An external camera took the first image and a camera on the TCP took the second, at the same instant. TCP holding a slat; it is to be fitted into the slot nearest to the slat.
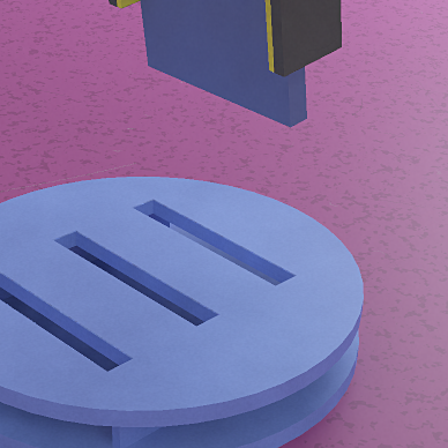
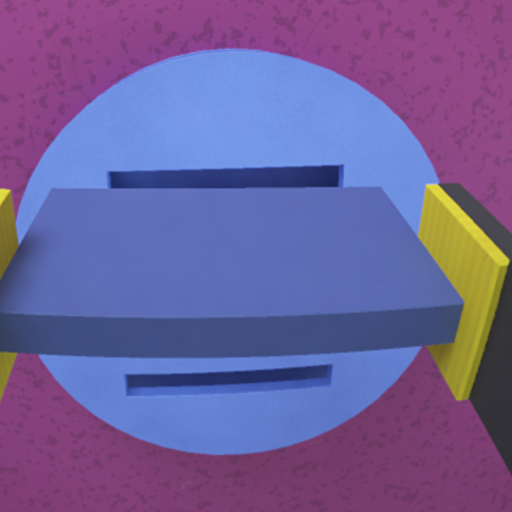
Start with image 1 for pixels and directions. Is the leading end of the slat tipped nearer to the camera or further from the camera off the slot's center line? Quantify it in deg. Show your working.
If it were straight, the slat would be seen about 67° from end-on
It's seen about 63° from end-on
Its back end leans 67 - 63 = 4° nearer to the camera, so its leading end points further from the camera
Answer: 4 degrees further

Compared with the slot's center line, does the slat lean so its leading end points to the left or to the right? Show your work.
Leading end at (224, 91)
20 mm back along its center line: (219, 30)
If it were straight, that would be at (226, 28)
The difference has a component of 7.1 px to the left
At about 3.44 px/mm, that's 7.1 / 3.44 = 2.1 mm
Its back end leans asin(2.1 / 20) = 6° that way, so its leading end points to the right
Answer: Right

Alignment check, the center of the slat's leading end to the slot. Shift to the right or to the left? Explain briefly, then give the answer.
Leading end at (224, 91), slot at (211, 240)
Gap along the axis ≈ 45.7 mm
Pushed straight in, it lands at (220, 224)
Its miss has a component of 8.6 px to the right
Scale that way ≈ 3.18 px/mm
Offset = 8.6 / 3.18 = 2.7 mm
Answer: Left

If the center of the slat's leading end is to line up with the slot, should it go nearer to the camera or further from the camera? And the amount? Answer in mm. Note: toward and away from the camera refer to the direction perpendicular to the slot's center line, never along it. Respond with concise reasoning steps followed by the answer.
Image 1: leading end at (224, 91), slot at (211, 240)
Image 2: leading end at (217, 204), slot at (227, 184)
Let g be the gap along the axis, d the offset away from image 1's camera, and s the offset to the right in image 1
s ≈ 2.7 mm
In image 1 it looks 44.6 mm out along the axis: 0.87 g + 0.5 d = 44.6
In image 2 it looks 3.2 mm out along the axis: 0.28 g - 0.82 d - 0.5 s = 3.2
Solving: g = 45.5 mm, d = 10.0 mm
Answer: 10.0 mm nearer

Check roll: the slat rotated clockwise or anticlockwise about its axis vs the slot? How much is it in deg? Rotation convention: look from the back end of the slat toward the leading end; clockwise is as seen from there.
1 degree clockwise
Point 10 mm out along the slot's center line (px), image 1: (211, 211)
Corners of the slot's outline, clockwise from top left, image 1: (133, 207), (153, 199), (295, 275), (275, 285)
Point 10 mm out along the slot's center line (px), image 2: (230, 194)
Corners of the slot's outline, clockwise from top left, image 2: (107, 172), (344, 165), (343, 195), (109, 202)
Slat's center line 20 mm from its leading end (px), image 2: (222, 257)
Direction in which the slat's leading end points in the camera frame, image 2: [-0.05, -0.32, 0.94]
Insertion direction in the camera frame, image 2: [-0.07, -0.21, 0.98]
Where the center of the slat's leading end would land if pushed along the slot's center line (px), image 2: (207, 152)

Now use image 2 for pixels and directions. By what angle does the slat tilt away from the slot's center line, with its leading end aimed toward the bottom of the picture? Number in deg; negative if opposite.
-7

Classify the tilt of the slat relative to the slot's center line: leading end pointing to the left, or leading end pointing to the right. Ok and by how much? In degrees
1 degree right
